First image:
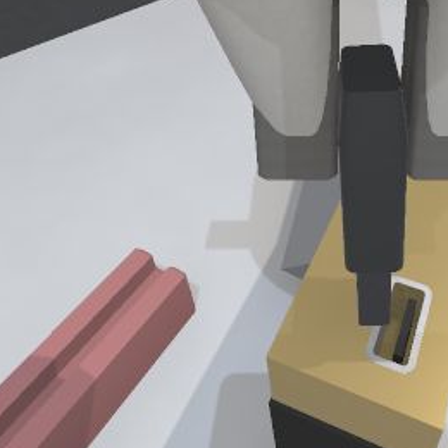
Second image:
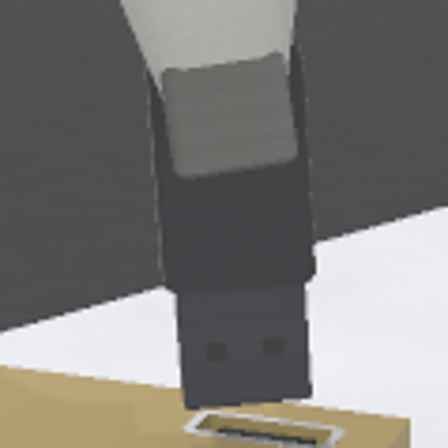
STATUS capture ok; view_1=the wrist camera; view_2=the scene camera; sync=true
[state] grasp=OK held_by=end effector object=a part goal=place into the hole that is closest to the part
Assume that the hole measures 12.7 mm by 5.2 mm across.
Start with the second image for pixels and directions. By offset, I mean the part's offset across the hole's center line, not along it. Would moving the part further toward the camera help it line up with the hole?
No
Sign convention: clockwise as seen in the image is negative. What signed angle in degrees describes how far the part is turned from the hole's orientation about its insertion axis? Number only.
21
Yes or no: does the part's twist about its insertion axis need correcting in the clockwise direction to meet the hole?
Yes
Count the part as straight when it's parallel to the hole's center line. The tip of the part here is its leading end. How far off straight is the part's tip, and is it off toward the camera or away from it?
4°, away from the camera
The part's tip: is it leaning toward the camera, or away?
away
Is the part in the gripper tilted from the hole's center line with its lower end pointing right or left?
right
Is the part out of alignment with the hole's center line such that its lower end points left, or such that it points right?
right
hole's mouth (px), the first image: (400, 321)
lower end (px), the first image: (371, 290)
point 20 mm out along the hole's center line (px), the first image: (414, 241)
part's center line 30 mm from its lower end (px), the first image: (369, 129)
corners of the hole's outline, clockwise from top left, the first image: (394, 281), (426, 291), (406, 367), (372, 354)
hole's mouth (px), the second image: (264, 430)
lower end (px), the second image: (247, 397)
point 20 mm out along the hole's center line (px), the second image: (273, 229)
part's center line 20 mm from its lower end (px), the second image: (232, 194)
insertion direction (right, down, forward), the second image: [-0.06, 0.96, 0.27]
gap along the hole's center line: 4.8 mm
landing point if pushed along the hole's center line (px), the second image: (244, 445)
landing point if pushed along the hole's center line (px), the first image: (370, 307)
